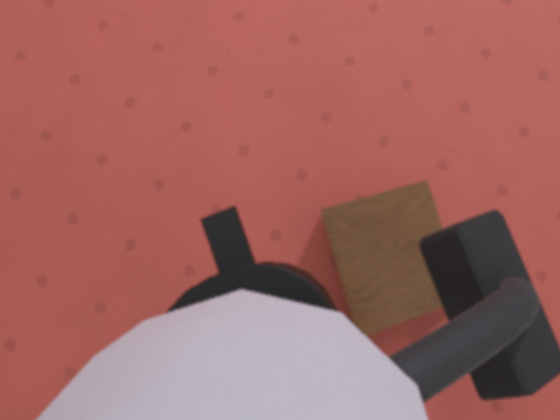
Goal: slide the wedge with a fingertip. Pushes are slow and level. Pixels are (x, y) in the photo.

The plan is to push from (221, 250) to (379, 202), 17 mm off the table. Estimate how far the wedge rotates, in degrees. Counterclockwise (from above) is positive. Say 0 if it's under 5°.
-42
